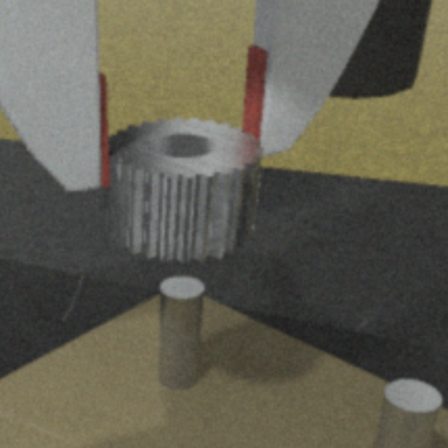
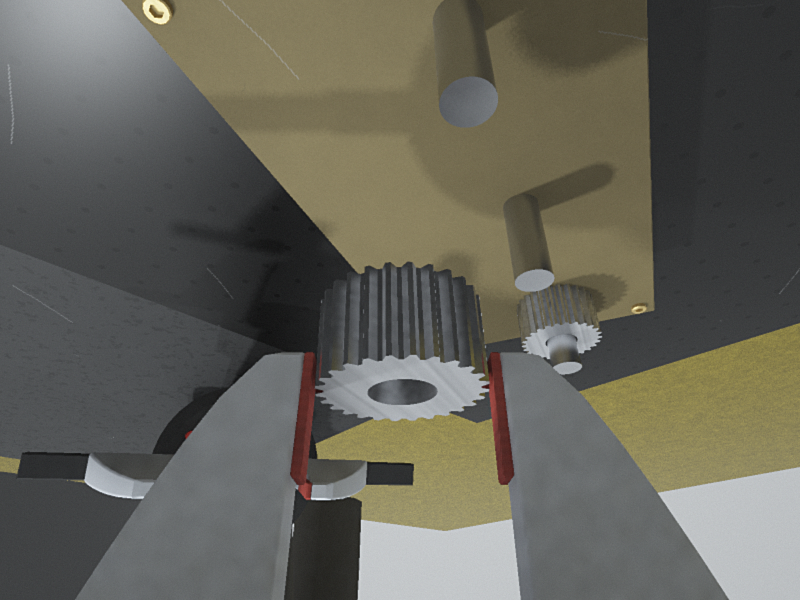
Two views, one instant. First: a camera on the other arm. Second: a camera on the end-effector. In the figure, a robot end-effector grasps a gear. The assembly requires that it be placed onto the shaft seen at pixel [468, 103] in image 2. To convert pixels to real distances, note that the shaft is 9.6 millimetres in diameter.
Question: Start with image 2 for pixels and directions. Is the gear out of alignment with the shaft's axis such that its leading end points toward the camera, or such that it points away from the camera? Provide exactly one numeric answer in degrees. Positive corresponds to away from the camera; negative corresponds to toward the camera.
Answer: -1.1

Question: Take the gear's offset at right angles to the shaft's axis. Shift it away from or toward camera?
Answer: Toward

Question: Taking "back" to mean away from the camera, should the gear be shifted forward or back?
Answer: forward
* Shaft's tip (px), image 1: (182, 287)
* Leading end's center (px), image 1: (178, 226)
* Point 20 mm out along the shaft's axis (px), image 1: (185, 203)
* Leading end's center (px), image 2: (400, 308)
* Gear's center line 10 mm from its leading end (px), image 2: (401, 362)
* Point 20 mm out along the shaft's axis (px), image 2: (479, 191)
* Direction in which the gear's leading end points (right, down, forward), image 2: [-0.02, -0.85, 0.53]
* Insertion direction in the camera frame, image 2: [-0.01, -0.84, 0.55]
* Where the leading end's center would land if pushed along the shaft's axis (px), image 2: (399, 194)
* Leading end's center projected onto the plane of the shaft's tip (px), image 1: (173, 346)

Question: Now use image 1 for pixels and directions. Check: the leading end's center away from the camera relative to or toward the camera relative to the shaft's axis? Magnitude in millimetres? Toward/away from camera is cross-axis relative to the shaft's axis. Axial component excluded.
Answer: 24 mm toward

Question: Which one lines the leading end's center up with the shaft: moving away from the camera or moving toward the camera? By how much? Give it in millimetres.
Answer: 24 mm away
